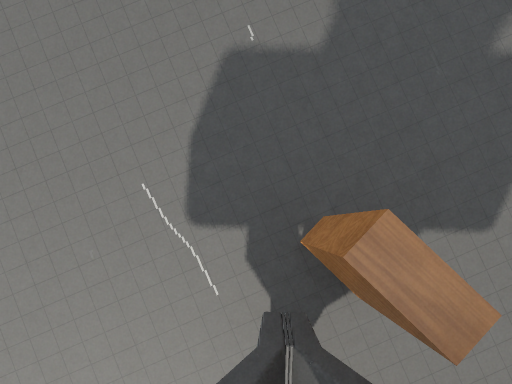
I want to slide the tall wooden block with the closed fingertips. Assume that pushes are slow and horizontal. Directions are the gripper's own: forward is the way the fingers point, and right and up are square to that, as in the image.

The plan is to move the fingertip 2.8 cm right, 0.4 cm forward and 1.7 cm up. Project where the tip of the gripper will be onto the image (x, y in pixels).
(372, 290)

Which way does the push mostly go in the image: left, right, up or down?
right

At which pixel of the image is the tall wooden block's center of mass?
(368, 266)

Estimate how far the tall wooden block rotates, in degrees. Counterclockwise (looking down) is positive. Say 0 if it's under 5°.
43
